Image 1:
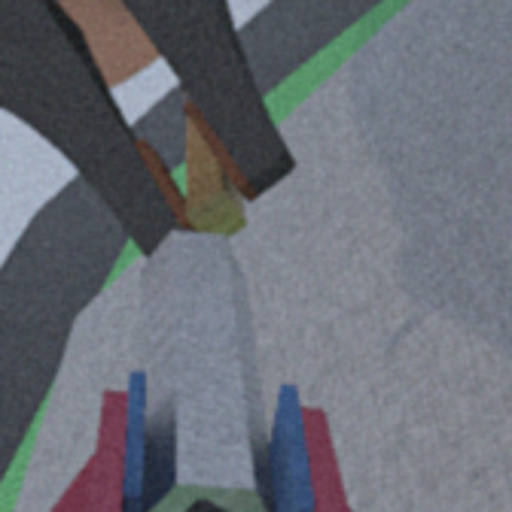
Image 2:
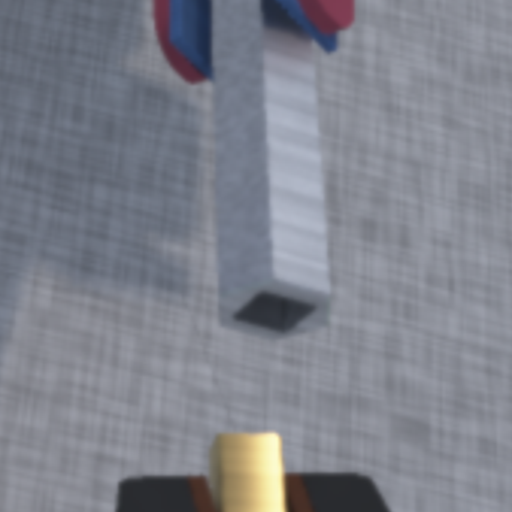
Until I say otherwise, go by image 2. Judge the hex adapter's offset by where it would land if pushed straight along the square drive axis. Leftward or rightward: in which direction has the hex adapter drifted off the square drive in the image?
Rightward
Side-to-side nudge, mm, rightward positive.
-3.7 mm
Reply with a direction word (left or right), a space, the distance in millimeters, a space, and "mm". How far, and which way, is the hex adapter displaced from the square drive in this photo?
right 3.7 mm
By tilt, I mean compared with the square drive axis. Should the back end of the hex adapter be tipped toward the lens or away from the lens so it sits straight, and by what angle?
Toward the lens, 6°
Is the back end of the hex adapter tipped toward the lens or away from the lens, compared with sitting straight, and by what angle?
Away from the lens, 6°
